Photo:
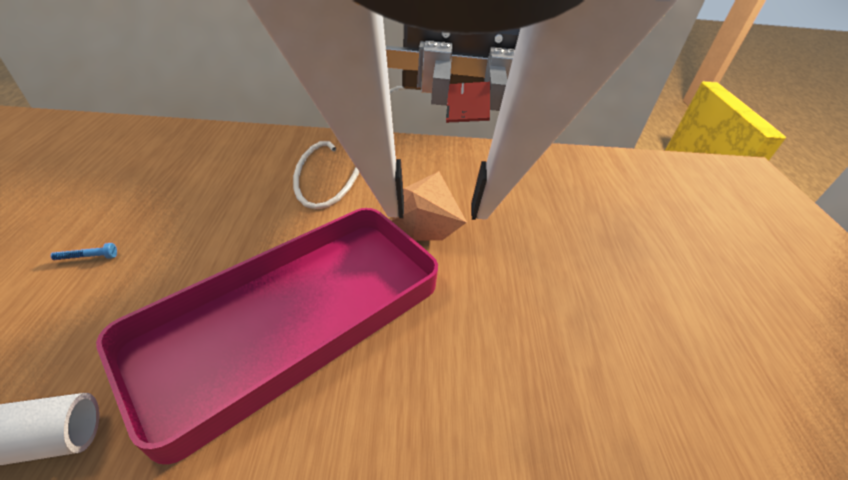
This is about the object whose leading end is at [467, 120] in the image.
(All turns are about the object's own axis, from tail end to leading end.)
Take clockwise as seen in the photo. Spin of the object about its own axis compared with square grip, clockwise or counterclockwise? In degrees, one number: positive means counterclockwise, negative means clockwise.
11
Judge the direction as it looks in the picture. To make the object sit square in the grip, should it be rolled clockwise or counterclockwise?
clockwise
